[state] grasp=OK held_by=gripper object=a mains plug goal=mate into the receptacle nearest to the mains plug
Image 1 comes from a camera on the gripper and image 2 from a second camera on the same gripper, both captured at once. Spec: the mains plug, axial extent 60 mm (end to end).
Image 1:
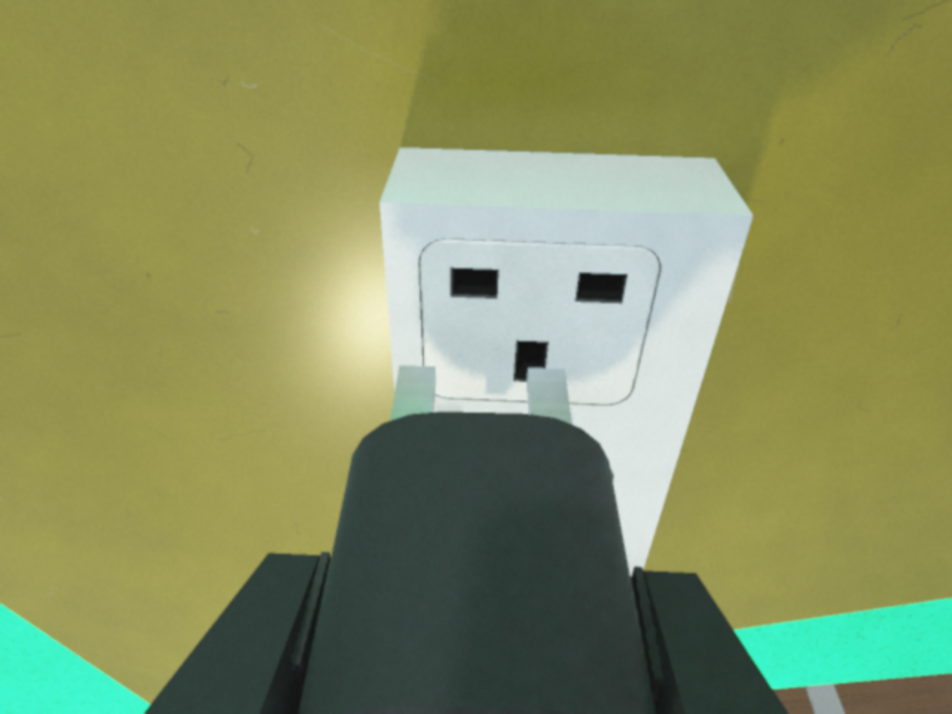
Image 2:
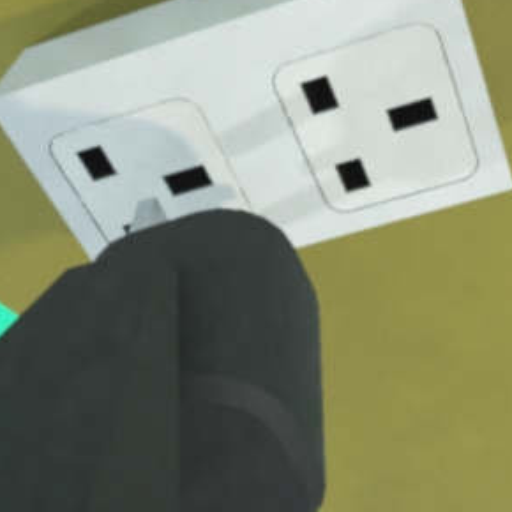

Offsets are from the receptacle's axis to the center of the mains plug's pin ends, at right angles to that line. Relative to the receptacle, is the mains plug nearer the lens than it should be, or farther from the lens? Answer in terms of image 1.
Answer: Farther
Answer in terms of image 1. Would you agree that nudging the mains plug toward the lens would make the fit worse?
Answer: No
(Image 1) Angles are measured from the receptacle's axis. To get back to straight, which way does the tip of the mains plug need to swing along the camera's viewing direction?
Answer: Away from the camera
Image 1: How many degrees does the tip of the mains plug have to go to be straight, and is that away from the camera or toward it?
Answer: 3°, away from the camera
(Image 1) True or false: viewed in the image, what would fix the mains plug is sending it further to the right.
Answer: True
